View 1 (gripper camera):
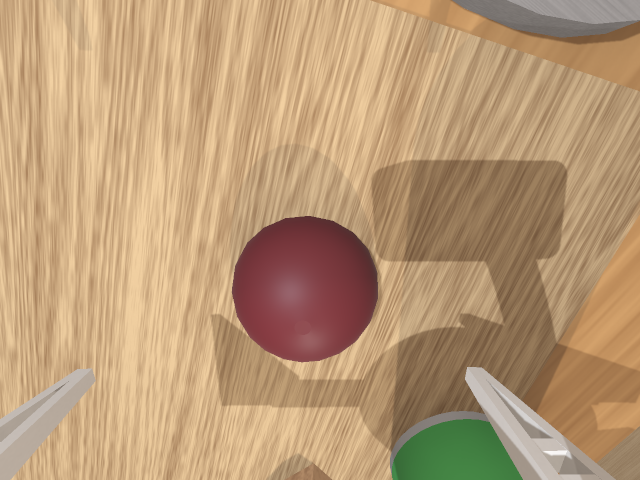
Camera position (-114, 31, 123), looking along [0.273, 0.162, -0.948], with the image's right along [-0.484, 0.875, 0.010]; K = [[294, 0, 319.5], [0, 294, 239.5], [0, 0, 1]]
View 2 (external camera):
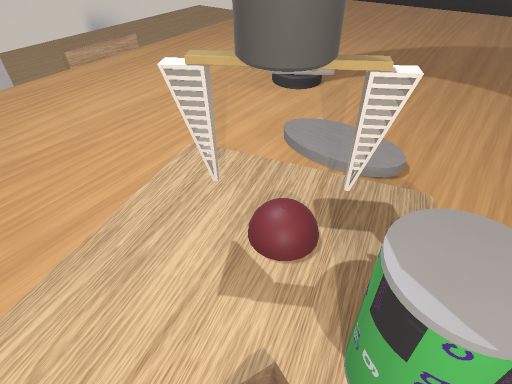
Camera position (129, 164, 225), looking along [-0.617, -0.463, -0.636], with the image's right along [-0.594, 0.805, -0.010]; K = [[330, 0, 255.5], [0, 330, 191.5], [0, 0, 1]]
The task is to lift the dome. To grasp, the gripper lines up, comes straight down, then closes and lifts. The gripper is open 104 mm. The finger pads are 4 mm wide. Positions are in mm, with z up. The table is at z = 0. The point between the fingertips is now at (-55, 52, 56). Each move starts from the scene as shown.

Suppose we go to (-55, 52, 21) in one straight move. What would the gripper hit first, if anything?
Nothing

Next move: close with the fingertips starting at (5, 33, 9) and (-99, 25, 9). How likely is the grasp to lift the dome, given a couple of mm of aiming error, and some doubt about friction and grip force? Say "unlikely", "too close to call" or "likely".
unlikely
